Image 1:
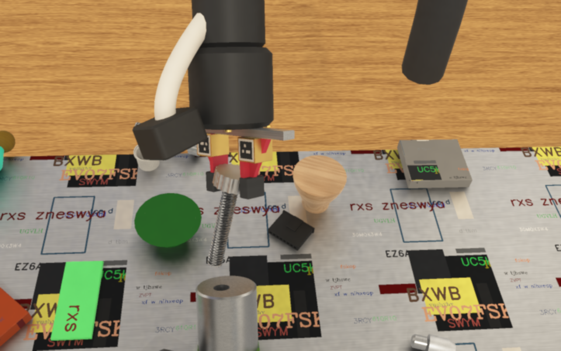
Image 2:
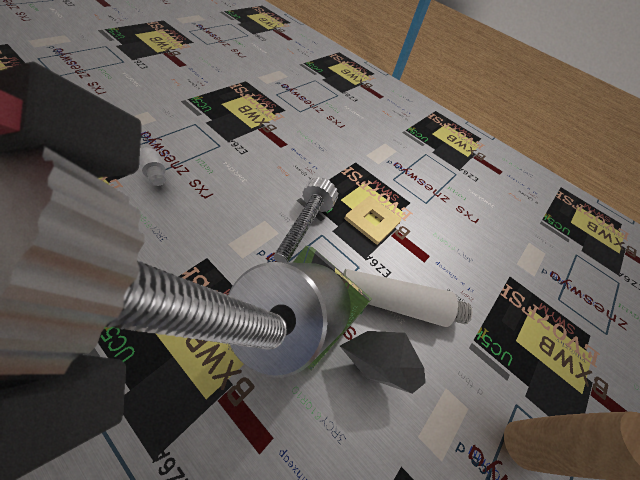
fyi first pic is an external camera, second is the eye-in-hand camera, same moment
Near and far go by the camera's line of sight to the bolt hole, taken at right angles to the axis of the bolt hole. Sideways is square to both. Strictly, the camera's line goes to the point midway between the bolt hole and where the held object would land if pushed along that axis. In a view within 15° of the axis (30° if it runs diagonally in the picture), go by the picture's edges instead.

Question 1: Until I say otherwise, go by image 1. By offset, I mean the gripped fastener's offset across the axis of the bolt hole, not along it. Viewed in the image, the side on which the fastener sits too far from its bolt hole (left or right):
Left
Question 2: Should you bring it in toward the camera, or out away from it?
Out away from it
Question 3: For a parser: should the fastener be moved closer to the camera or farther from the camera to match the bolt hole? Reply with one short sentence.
It should be moved farther from the camera.
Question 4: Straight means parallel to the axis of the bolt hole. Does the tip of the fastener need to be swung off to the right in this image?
Yes.
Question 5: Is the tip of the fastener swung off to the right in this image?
No.
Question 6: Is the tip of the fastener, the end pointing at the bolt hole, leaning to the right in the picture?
No
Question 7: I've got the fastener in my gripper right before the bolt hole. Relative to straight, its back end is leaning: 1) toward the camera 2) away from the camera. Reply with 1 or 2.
1
